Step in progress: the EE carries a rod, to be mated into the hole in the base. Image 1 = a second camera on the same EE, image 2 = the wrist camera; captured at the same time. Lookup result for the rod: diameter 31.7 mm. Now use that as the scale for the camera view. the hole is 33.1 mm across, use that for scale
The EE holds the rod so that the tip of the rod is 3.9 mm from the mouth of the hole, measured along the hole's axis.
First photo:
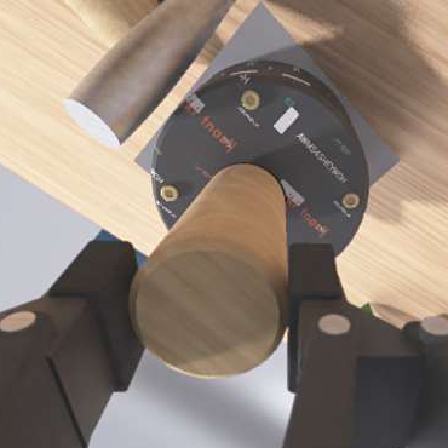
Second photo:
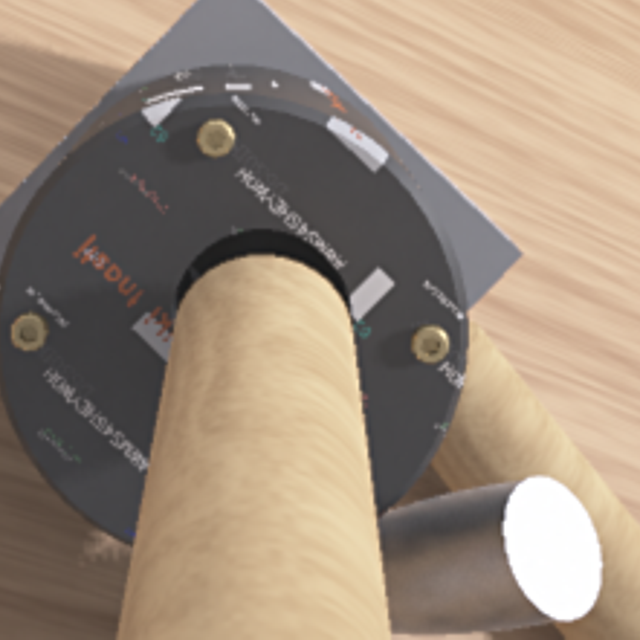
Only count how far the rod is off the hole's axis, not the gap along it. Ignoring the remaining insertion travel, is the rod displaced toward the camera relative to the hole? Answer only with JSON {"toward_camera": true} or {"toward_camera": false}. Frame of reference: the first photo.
{"toward_camera": true}
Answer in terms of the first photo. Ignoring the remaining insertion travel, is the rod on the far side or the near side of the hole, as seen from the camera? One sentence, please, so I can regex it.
It is on the near side.
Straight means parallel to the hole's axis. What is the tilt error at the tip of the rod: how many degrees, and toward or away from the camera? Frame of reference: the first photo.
10° away from the camera
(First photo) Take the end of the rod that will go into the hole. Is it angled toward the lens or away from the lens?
Away from the lens
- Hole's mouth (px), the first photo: (246, 202)
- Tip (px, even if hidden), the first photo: (245, 203)
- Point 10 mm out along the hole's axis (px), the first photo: (244, 212)
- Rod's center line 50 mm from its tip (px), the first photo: (232, 242)
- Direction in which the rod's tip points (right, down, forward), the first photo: [-0.05, -0.41, 0.91]
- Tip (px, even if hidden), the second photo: (263, 333)
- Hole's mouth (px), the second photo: (262, 319)
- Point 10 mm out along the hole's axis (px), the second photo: (262, 340)
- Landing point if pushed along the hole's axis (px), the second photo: (262, 325)
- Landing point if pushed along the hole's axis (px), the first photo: (246, 200)
